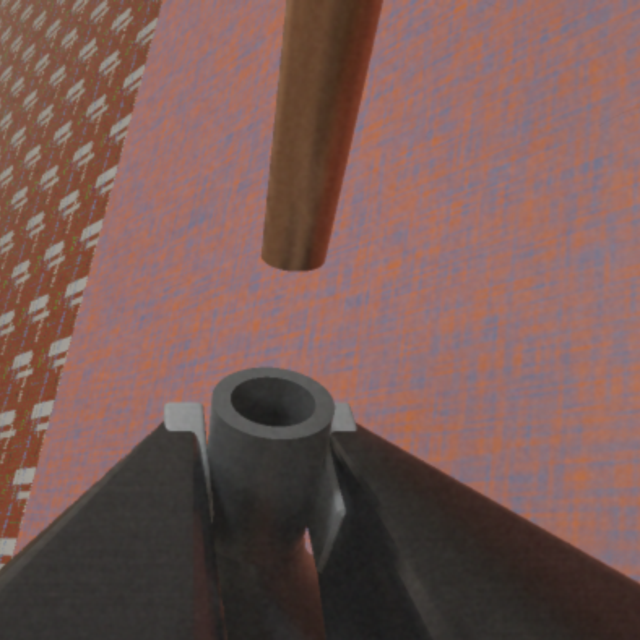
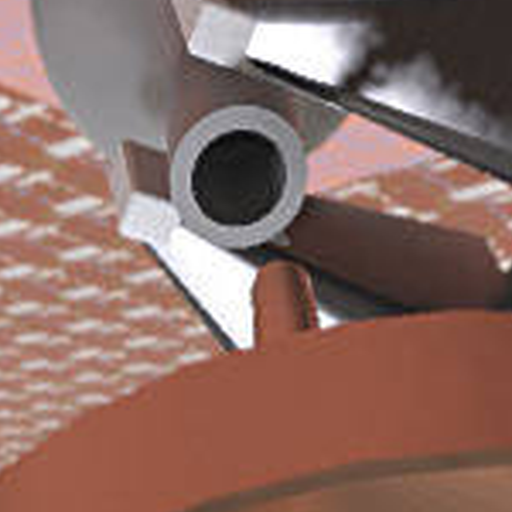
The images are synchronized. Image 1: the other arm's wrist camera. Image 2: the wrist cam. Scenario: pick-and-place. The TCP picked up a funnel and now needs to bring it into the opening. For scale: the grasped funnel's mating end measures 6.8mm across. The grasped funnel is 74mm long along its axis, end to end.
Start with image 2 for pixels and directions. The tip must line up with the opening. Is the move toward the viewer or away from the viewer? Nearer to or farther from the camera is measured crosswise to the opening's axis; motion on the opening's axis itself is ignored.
Toward
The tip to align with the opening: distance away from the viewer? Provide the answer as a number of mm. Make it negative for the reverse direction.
-2.7
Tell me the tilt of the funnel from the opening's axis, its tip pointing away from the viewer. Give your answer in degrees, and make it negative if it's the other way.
0
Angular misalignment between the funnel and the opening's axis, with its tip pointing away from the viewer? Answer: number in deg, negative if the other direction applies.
0
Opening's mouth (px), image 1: x=272, y=400
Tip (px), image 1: x=293, y=257
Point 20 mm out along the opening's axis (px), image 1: x=303, y=211
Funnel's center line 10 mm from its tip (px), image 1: x=313, y=129
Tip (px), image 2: x=280, y=291
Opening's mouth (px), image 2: x=238, y=179
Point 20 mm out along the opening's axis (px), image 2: x=254, y=282
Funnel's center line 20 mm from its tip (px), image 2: x=301, y=416
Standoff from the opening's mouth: 17.3 mm
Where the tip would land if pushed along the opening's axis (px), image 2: x=264, y=202
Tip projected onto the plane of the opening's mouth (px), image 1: x=267, y=419
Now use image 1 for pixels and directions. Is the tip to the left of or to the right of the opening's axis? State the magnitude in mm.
0.3 mm left
